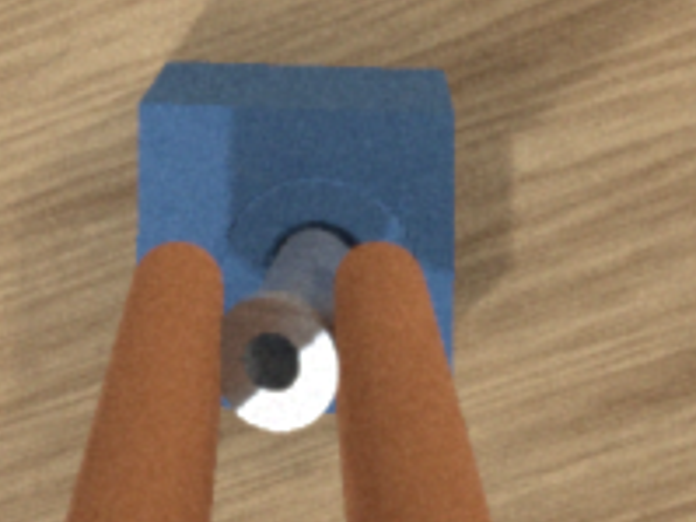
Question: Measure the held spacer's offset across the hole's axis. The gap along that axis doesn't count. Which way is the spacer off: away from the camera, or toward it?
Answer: toward

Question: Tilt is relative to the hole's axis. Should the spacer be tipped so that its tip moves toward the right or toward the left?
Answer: Its tip should move toward the left.

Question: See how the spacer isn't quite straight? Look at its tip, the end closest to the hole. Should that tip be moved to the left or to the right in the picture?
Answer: Left

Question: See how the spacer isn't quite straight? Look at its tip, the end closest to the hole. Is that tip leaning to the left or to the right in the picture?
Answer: Right
